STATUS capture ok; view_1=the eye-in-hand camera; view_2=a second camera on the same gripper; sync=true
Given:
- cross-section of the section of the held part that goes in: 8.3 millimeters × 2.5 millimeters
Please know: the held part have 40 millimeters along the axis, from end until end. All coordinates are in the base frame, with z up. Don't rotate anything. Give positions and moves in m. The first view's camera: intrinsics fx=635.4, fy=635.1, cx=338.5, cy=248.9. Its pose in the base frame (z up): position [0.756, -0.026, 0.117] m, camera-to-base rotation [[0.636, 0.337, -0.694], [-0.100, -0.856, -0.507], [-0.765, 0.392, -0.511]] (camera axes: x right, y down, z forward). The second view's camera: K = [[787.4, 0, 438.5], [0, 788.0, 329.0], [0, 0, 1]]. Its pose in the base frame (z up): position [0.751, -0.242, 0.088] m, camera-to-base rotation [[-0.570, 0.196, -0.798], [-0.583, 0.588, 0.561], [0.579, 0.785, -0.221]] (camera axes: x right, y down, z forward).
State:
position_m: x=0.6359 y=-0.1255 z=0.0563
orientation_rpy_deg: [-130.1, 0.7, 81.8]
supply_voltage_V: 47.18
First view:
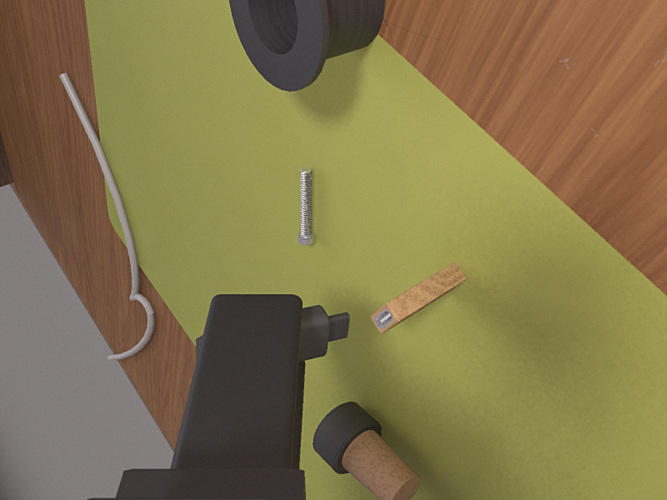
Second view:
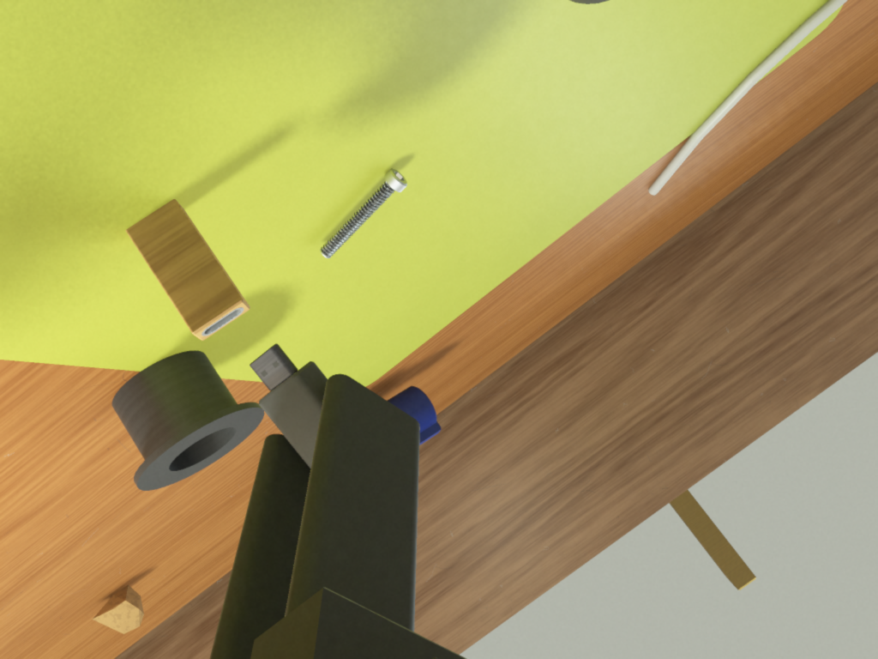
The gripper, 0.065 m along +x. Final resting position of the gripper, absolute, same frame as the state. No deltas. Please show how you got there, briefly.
Now at x=0.6359 y=-0.1255 z=0.0563
Move by x=0.0650 y=0.0000 z=0.0000
x: 0.6359 + 0.0650 = 0.7009
y: -0.1255 + 0.0000 = -0.1255
z: 0.0563 + 0.0000 = 0.0563
So: x=0.7009 y=-0.1255 z=0.0563
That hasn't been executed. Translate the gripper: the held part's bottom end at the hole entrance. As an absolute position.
x=0.6406 y=-0.1262 z=0.0474
